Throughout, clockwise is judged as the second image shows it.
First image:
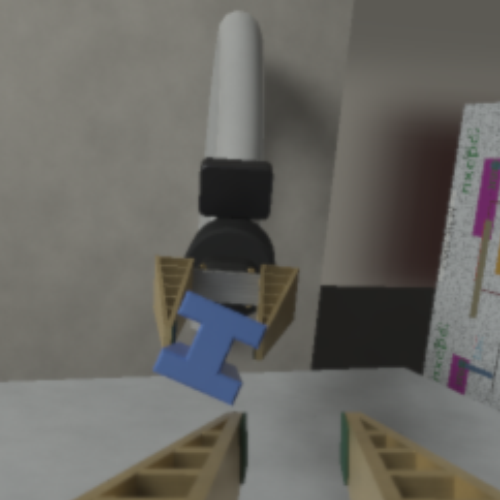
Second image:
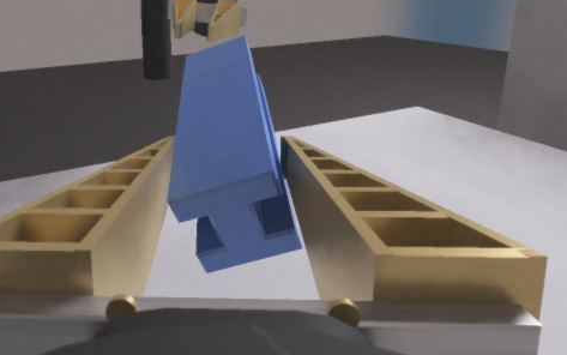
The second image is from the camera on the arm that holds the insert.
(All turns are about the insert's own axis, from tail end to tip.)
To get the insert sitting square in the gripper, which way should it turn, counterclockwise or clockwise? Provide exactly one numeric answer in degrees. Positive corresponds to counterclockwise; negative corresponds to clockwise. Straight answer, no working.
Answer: -19
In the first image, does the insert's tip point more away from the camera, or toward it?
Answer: Toward
